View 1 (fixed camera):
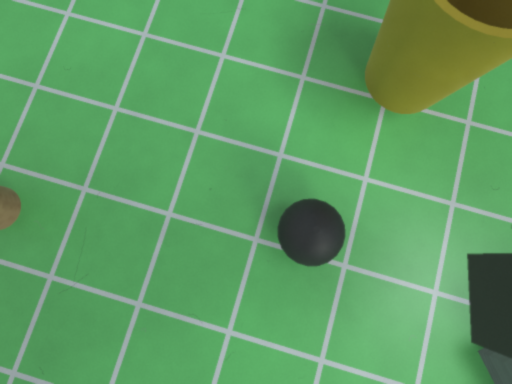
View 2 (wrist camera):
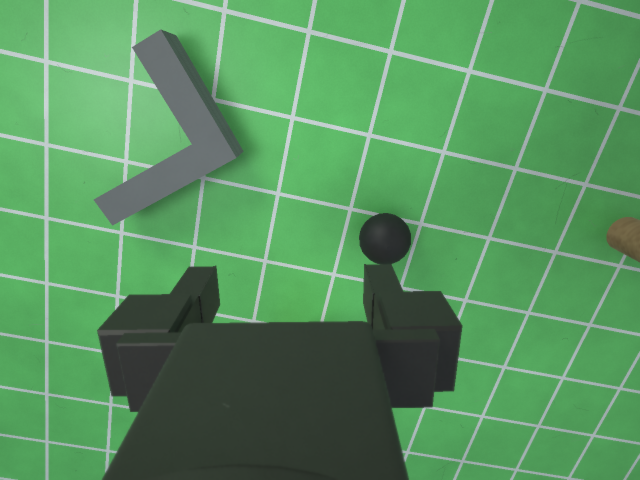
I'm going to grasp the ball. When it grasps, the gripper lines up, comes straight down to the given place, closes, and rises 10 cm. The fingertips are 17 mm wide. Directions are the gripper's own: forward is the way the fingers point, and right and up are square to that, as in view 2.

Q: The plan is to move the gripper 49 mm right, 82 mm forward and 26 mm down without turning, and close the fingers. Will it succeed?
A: No

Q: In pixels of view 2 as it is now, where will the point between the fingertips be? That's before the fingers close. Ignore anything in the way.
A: (379, 262)
